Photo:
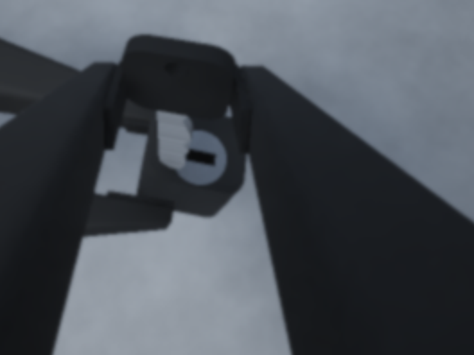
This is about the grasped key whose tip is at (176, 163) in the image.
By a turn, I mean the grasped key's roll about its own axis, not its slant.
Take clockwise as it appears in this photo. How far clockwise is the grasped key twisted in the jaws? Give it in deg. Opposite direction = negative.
10.1

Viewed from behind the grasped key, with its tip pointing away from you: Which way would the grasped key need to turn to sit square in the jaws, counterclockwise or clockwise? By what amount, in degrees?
10.1 degrees counterclockwise
